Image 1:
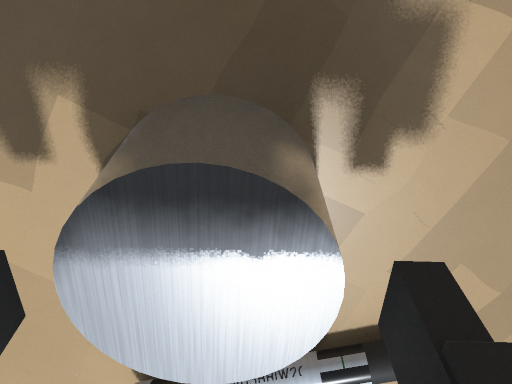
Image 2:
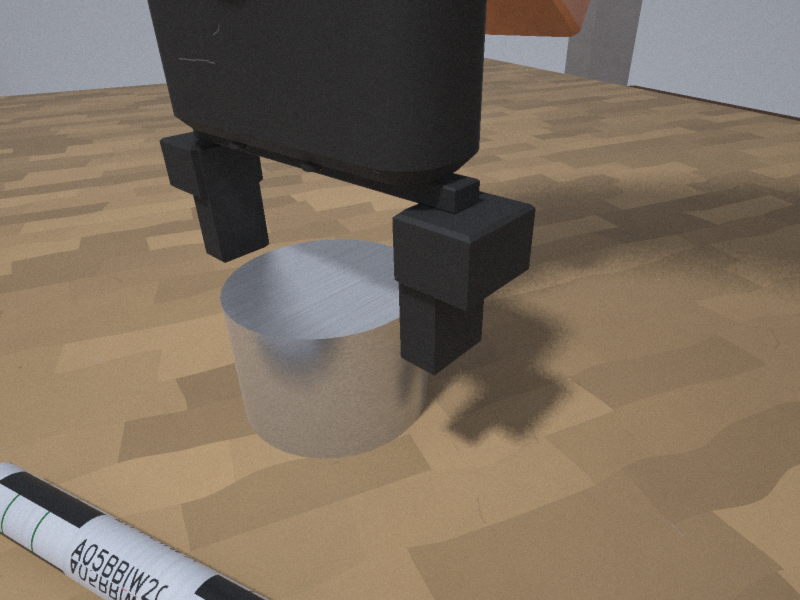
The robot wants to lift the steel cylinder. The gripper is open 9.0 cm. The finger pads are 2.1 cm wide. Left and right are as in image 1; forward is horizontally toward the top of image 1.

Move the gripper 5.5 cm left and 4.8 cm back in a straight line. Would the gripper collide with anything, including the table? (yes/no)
yes
